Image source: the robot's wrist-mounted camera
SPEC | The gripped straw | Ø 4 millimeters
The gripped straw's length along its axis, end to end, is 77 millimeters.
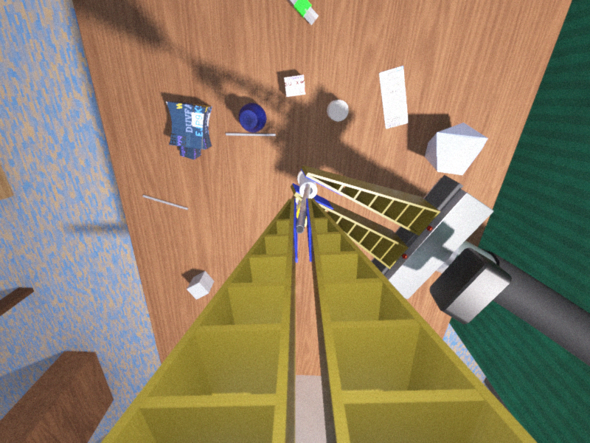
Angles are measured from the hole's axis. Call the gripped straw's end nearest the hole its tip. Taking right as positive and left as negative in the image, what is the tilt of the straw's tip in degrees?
4.5°
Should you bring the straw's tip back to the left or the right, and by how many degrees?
The left, 4.5°
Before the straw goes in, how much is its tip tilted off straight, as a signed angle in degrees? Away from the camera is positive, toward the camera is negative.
+3.5°
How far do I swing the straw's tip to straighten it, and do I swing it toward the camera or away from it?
3.5°, toward the camera
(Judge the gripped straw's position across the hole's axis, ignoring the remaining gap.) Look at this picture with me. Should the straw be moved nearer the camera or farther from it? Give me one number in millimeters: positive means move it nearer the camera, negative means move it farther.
-4.1 mm
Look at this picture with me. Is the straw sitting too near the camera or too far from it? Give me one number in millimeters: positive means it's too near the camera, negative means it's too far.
+4.1 mm
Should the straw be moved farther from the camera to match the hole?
Yes
